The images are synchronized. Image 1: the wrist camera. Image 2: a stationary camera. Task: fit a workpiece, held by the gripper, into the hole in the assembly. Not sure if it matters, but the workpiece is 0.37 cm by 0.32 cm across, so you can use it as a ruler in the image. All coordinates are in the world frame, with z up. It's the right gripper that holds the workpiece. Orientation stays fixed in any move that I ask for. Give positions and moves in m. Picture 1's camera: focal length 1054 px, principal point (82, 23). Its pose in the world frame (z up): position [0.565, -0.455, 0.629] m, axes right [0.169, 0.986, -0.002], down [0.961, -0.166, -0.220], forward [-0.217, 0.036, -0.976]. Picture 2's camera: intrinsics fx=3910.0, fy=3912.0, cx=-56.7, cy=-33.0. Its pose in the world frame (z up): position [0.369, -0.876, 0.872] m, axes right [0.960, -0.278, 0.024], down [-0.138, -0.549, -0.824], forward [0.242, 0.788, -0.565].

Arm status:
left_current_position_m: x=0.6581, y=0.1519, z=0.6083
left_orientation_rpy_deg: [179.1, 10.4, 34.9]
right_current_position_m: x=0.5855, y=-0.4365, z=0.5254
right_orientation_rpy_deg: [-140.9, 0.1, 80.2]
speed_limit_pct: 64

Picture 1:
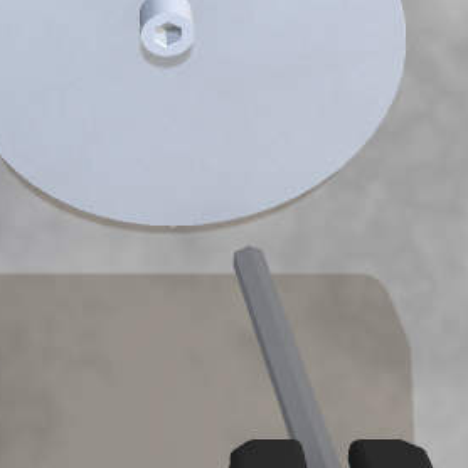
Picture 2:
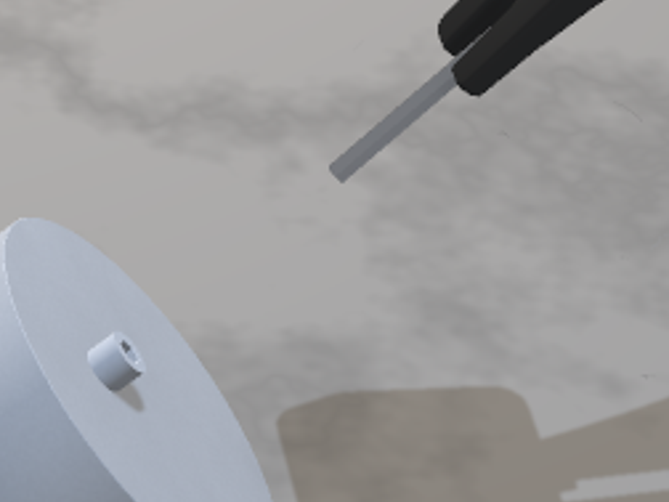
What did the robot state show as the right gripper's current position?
x=0.5855, y=-0.4365, z=0.5254
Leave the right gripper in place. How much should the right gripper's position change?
x=0.0000, y=0.0000, z=0.0000
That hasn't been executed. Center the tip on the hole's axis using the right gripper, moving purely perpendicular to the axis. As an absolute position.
x=0.5844, y=-0.4425, z=0.5255
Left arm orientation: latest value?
[179.1, 10.4, 34.9]
